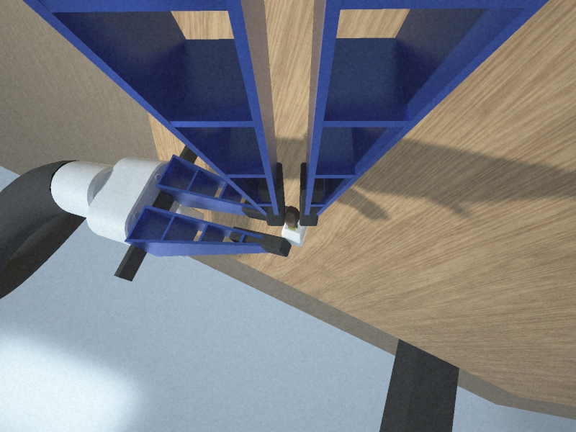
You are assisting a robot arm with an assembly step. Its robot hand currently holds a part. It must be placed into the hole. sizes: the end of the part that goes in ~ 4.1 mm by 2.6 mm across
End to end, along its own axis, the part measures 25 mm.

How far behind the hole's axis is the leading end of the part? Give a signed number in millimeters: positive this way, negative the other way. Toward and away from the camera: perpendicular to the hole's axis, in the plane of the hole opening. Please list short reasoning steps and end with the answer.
Leading end at (292, 227), hole at (294, 224)
Gap along the axis ≈ 3.9 mm
Pushed straight in, it lands at (292, 230)
Its miss has a component of 5.2 px toward the viewer
Scale that way ≈ 1.67 px/mm
Offset = 5.2 / 1.67 = 3.1 mm
=> -3.1
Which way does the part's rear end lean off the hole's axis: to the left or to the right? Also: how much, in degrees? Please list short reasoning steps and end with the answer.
Leading end at (292, 227)
20 mm back along its center line: (292, 214)
If it were straight, that would be at (292, 215)
The difference has a component of 0.3 px to the left
At about 2.02 px/mm, that's 0.3 / 2.02 = 0.1 mm
Its rear end leans asin(0.1 / 20) = 0° that way
=> 0°
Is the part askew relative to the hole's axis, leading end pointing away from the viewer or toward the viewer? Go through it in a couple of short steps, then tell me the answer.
Leading end at (292, 227)
20 mm back along its center line: (292, 214)
If it were straight, that would be at (292, 215)
The difference has a component of 1.4 px away from the viewer
At about 1.89 px/mm, that's 1.4 / 1.89 = 0.7 mm
Its rear end leans asin(0.7 / 20) = 2° that way, so its leading end points toward the viewer
=> Toward
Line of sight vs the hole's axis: 19°
